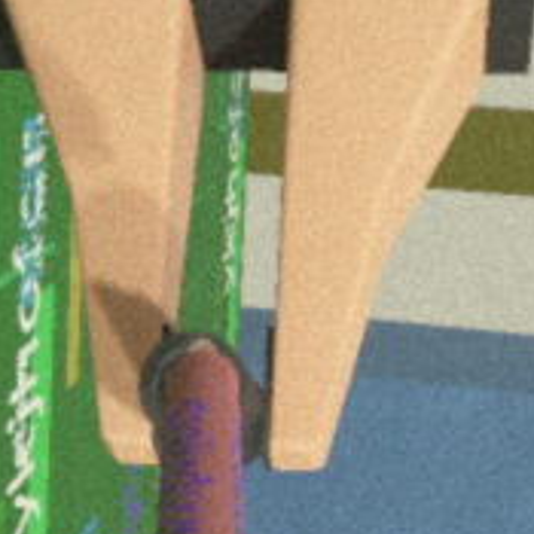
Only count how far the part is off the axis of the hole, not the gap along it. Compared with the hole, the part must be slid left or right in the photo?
Left

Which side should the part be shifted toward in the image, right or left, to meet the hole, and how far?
Left, 2 mm

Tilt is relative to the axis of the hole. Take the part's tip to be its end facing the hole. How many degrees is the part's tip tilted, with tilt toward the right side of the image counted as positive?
-6°

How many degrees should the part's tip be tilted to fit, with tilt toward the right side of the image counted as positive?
6°

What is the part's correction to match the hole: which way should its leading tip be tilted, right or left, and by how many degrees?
Right, 6 degrees

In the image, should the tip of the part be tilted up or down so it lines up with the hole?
down

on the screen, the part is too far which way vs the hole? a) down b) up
b
